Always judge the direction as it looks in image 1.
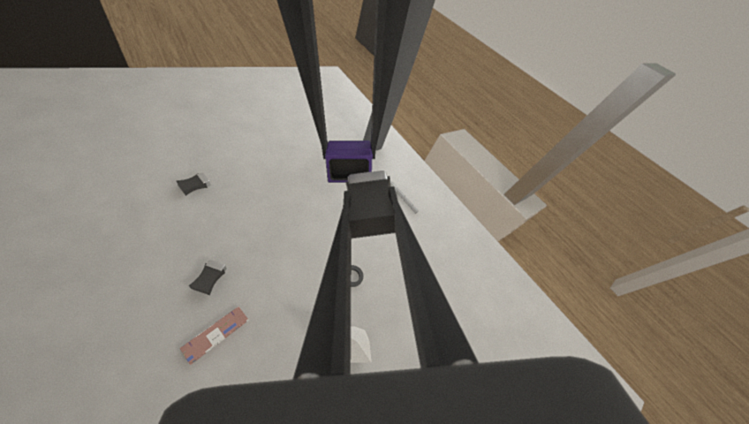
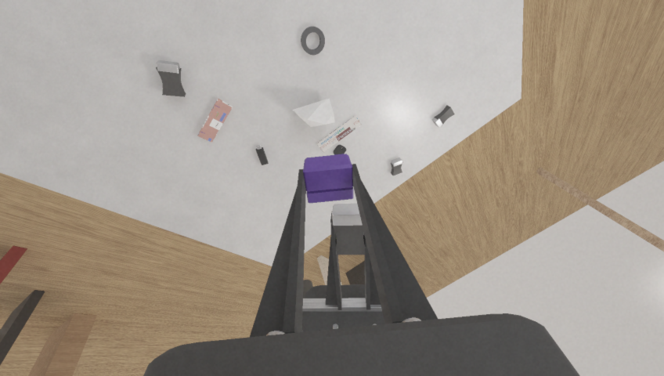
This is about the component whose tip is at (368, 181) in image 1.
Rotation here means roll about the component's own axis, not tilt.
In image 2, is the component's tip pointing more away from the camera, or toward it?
Toward
